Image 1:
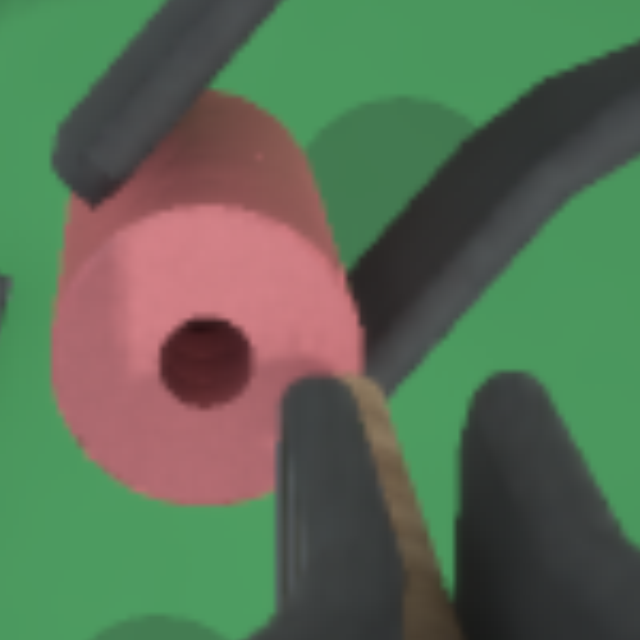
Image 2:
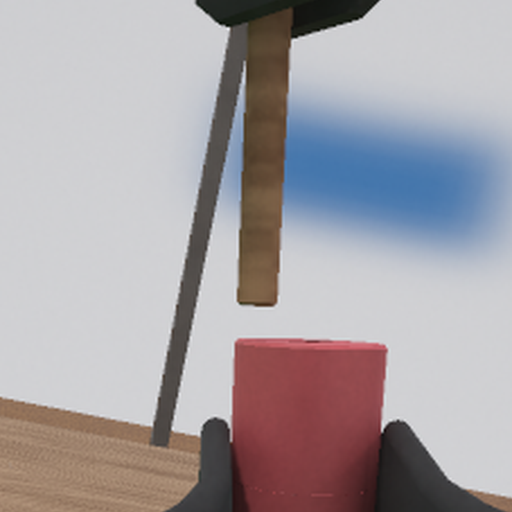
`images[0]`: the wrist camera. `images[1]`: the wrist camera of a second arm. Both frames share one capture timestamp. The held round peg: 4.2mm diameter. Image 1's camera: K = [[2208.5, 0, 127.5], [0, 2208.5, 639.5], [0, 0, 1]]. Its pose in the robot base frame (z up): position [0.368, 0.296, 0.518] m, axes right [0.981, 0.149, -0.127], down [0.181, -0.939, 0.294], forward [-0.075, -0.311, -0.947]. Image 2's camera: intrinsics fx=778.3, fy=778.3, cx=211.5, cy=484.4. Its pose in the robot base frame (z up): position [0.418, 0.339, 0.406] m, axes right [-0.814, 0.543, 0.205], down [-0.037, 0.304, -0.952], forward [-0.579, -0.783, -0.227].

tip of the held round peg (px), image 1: (344, 409)
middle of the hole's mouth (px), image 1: (206, 362)
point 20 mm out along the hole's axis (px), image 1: (218, 498)
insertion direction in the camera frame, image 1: [0.01, -0.41, 0.91]
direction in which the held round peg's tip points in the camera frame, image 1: [0.00, -0.41, 0.91]
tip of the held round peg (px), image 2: (256, 306)
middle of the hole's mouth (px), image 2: (310, 341)
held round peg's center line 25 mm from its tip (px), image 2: (269, 36)
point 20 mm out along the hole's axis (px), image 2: (322, 142)
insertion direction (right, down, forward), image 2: [-0.03, 0.97, 0.22]
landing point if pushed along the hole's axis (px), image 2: (255, 341)
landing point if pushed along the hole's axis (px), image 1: (339, 388)
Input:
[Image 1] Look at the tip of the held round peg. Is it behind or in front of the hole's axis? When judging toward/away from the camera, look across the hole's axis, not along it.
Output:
behind
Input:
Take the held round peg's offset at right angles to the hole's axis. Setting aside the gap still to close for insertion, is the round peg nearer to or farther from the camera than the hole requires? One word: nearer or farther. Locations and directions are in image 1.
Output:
farther
